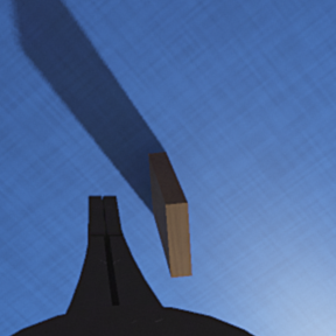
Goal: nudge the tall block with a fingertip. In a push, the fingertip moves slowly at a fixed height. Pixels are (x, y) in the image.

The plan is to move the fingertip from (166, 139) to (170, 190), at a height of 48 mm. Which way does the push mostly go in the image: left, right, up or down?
down

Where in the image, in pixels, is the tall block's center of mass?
(168, 209)

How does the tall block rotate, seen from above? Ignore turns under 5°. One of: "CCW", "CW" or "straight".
straight
